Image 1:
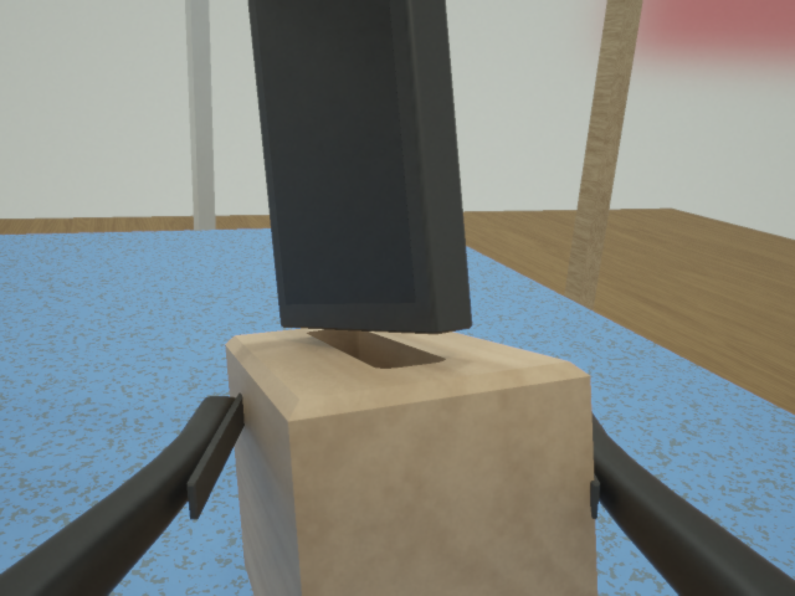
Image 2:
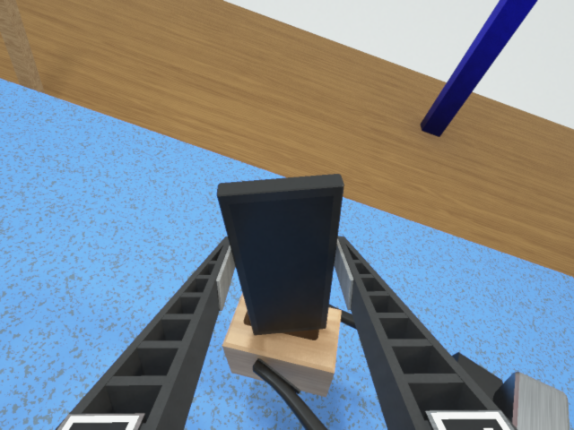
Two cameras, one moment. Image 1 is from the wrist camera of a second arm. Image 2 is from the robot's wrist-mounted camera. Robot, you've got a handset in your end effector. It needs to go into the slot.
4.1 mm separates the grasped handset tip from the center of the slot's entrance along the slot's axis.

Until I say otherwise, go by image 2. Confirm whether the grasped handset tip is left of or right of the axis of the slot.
Right
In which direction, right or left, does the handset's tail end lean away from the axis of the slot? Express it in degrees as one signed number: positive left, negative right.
2
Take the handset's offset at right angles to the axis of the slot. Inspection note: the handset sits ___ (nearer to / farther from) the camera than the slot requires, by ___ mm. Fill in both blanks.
Nearer to, 3.5 mm
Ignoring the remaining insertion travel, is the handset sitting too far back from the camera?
No.
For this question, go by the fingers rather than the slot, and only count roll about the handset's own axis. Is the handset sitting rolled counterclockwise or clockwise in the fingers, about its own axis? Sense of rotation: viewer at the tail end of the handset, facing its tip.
Counterclockwise
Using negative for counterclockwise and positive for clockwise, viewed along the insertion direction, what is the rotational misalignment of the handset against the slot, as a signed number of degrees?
-18°
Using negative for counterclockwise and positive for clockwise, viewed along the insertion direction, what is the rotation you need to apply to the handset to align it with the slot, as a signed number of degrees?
+18°
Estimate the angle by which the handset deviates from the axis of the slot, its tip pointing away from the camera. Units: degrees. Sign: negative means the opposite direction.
0
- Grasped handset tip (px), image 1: [363, 327]
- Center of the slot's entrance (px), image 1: [364, 343]
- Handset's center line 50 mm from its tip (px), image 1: [338, 57]
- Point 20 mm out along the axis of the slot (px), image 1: [357, 243]
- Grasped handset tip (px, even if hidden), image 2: [289, 326]
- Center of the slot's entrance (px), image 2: [281, 324]
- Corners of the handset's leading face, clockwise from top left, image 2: [254, 324], [323, 318], [325, 328], [254, 335]
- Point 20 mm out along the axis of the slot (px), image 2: [281, 311]
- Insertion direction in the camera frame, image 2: [-0.01, 0.71, 0.70]
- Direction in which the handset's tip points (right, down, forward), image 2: [0.04, 0.71, 0.70]
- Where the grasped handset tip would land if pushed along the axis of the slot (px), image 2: [289, 329]
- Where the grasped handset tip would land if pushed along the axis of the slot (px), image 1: [364, 349]
